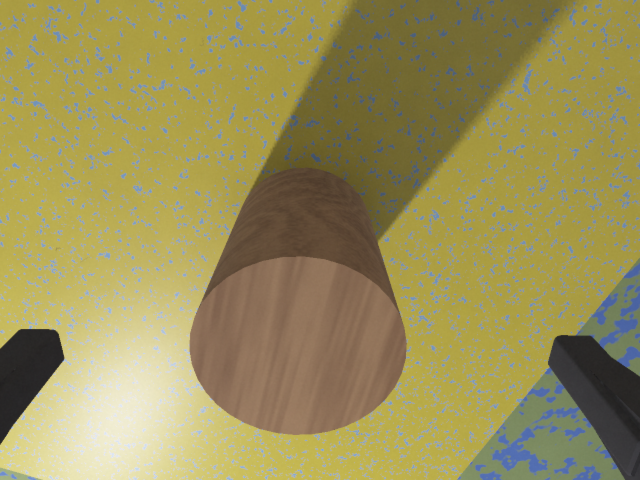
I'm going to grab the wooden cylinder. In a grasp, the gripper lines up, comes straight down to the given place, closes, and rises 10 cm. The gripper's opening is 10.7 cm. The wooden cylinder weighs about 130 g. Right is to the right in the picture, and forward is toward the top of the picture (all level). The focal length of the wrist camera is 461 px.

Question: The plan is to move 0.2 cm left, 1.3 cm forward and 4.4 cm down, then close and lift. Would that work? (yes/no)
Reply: no

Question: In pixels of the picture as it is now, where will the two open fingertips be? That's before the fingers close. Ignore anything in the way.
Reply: (122, 217) and (483, 223)

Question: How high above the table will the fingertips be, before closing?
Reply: 5.4 cm

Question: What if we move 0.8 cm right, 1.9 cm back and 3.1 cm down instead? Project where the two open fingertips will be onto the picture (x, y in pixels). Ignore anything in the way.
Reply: (157, 332) and (516, 336)

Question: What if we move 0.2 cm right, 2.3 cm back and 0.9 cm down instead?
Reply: (107, 396) and (522, 400)
